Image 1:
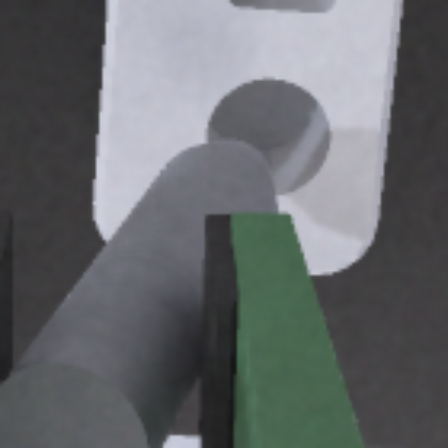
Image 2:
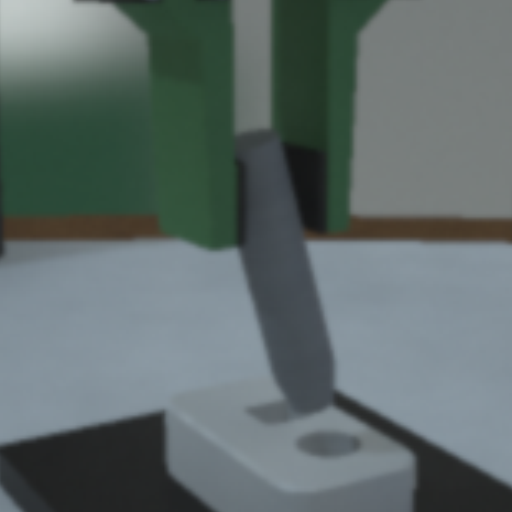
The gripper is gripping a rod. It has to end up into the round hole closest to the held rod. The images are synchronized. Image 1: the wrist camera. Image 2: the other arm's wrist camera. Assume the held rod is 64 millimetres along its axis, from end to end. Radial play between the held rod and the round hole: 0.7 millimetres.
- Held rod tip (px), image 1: [232, 178]
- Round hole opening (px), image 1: [268, 138]
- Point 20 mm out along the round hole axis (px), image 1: [280, 200]
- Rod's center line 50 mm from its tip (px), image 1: [113, 367]
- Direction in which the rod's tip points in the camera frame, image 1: [0.26, -0.18, 0.95]
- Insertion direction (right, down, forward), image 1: [-0.01, -0.21, 0.98]
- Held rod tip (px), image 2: [313, 403]
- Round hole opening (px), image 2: [328, 443]
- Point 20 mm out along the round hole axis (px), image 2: [329, 363]
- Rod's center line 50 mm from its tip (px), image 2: [260, 202]
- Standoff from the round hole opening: 11.6 mm
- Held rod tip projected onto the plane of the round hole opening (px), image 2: [312, 449]
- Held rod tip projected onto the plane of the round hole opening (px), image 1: [228, 143]
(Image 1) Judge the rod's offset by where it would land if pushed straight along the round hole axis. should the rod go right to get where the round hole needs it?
yes
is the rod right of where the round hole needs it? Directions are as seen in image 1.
no
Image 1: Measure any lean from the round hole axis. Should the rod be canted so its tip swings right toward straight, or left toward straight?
Left
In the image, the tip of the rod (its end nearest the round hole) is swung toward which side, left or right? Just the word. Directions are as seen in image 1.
right
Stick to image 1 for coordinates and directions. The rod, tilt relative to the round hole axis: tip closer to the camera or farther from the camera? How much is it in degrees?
Farther, 4°
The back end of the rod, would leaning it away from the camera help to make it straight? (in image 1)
Yes
